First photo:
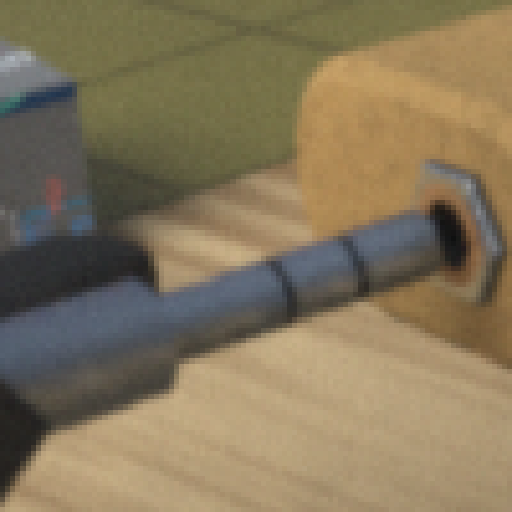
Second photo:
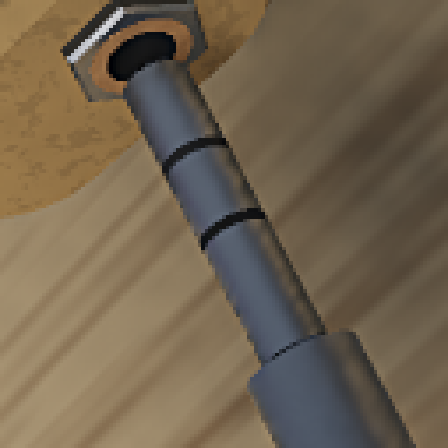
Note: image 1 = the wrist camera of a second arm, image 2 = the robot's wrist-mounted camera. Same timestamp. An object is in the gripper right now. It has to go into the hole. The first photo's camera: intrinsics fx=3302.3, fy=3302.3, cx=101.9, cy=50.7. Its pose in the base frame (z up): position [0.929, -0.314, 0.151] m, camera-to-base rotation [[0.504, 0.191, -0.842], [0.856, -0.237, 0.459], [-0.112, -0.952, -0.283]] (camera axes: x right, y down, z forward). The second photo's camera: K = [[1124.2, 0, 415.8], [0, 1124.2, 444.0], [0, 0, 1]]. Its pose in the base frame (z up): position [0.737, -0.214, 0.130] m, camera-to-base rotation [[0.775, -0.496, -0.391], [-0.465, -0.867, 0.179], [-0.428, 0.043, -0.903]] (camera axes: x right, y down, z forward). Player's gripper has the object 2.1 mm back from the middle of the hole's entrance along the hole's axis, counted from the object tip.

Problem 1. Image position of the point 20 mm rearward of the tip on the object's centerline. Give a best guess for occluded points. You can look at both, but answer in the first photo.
(243, 304)
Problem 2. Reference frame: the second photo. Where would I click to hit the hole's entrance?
(142, 56)
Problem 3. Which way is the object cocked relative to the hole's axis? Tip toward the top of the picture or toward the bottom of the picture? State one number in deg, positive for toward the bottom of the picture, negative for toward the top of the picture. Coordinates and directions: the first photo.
-1
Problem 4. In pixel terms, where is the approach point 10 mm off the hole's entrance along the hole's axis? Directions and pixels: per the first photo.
(357, 264)
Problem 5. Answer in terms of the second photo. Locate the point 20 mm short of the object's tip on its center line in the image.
(250, 263)
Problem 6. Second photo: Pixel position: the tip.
(151, 74)
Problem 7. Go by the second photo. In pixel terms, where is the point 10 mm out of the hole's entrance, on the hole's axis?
(189, 147)
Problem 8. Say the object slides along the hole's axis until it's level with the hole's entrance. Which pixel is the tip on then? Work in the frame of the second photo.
(141, 55)
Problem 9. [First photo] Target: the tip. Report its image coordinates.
(429, 240)
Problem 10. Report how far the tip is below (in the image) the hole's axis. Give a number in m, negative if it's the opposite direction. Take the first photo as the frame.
-0.0001
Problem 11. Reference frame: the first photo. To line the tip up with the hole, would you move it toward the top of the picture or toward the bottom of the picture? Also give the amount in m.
0.0001 m down
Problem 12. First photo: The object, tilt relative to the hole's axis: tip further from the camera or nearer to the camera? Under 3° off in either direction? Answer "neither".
neither
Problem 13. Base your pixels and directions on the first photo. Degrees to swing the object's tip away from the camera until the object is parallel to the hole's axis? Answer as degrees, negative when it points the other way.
1
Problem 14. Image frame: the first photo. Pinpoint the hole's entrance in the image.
(448, 235)
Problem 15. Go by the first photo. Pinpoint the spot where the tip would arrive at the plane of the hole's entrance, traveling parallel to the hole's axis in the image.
(448, 234)
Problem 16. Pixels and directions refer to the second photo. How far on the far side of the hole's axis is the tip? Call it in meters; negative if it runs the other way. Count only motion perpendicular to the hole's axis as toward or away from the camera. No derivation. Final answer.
-0.0001
